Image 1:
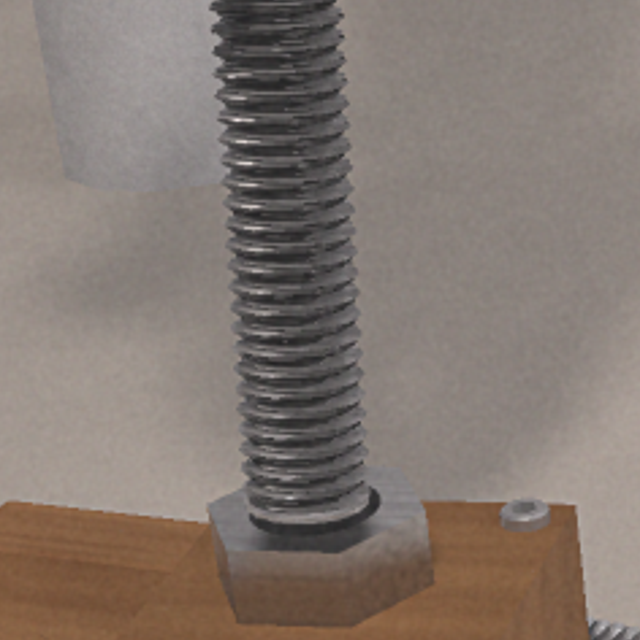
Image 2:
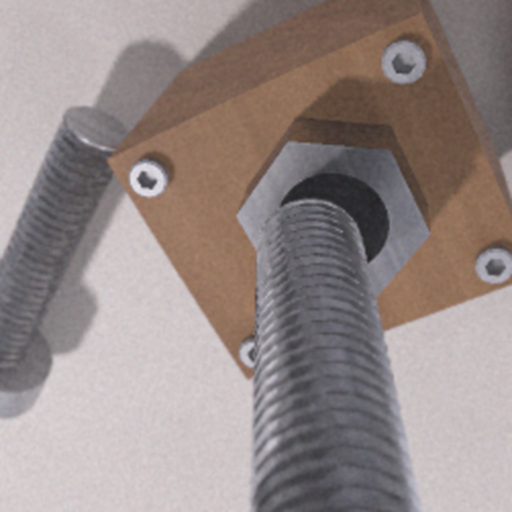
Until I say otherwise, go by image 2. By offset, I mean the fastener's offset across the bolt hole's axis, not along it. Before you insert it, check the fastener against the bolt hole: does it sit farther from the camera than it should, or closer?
Farther

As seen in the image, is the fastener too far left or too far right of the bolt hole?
Too far left

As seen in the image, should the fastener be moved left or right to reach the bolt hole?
Right

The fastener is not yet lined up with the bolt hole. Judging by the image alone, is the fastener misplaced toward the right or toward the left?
Toward the left

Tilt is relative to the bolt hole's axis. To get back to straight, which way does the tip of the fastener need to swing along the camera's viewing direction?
Toward the camera

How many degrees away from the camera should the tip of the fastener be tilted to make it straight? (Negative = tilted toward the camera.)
-3°

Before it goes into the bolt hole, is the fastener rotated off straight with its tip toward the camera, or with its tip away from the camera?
It's rotated with its tip away from the camera.

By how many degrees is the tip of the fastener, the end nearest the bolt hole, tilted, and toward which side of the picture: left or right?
7° to the left

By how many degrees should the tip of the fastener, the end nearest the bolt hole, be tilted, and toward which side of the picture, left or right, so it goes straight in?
7° to the right
